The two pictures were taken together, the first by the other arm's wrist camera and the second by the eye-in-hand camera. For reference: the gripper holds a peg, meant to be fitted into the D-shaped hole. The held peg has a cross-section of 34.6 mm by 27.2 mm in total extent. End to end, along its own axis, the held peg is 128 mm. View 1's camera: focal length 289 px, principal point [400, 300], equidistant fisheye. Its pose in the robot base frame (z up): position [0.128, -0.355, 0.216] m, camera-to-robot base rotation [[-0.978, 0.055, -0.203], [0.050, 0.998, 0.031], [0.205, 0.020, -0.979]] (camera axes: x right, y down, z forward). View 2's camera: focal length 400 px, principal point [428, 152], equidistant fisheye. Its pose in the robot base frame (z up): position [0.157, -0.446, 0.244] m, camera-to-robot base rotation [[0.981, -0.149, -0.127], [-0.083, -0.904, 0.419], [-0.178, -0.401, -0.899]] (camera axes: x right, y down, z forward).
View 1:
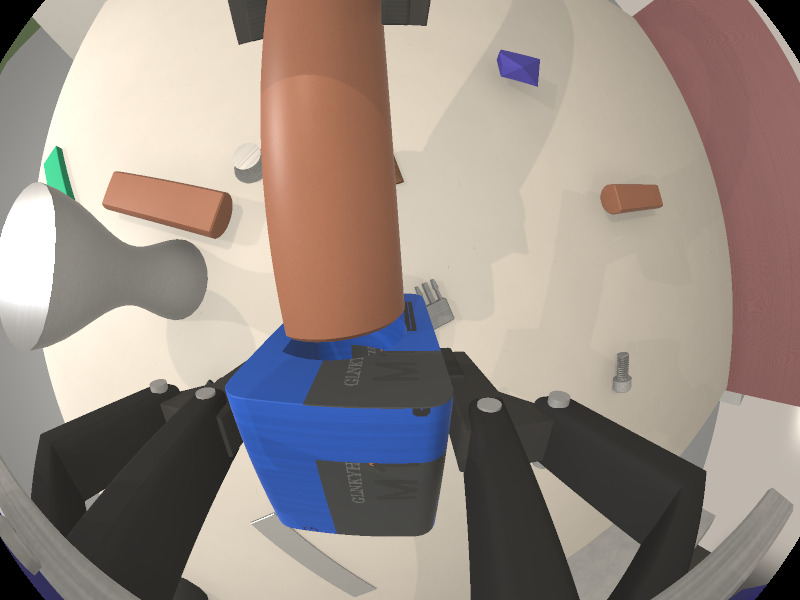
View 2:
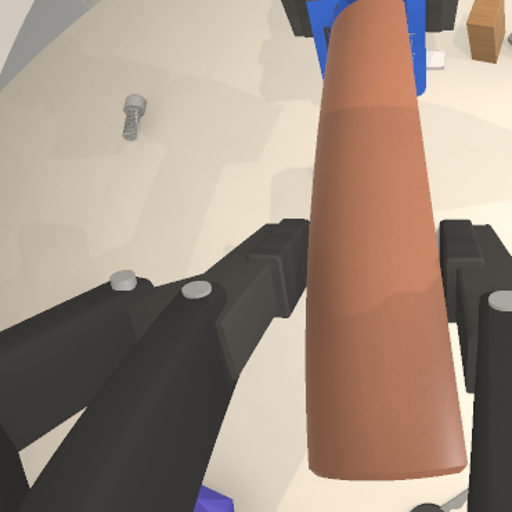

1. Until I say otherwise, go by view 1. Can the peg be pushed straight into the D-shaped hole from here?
Not yet. Tilt the peg's back end 4° right, pivoting on its tip. Shift the peg 2.2 mm toward the camera. Then guide it straight in.
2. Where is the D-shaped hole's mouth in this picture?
[338, 328]
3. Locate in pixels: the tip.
[338, 315]
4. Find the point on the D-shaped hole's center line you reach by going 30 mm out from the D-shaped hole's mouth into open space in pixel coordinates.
[333, 208]
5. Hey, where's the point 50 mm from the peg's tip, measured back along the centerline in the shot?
[320, 121]
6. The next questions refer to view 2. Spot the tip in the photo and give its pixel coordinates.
[379, 37]
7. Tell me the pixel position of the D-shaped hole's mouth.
[378, 28]
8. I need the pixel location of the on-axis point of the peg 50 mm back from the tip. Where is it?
[382, 140]
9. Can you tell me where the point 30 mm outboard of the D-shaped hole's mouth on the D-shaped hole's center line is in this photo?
[373, 82]
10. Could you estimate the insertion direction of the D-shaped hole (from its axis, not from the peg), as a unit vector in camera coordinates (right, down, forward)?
[-0.04, -0.77, 0.63]
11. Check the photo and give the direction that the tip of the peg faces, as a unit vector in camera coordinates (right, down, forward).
[-0.11, -0.76, 0.65]
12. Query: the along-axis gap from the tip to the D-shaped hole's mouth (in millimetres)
2.7 mm
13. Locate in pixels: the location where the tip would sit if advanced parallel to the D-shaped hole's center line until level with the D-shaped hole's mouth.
[379, 33]
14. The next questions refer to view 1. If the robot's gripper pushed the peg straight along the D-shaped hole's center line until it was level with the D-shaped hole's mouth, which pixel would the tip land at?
[339, 325]
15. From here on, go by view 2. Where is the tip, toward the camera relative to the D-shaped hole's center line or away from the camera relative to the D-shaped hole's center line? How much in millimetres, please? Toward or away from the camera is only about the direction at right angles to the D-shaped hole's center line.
Away, 2.2 mm
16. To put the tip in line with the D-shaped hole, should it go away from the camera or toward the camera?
Toward
